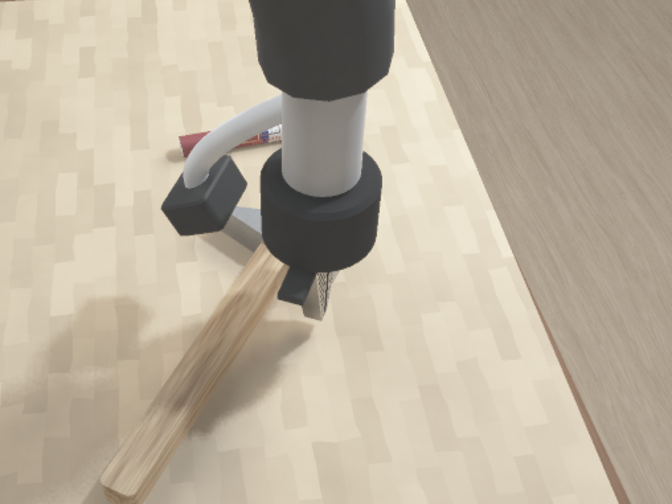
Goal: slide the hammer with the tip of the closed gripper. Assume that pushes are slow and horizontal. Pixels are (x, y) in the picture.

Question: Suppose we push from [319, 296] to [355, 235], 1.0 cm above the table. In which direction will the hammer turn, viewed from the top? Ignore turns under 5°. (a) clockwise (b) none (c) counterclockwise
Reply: c
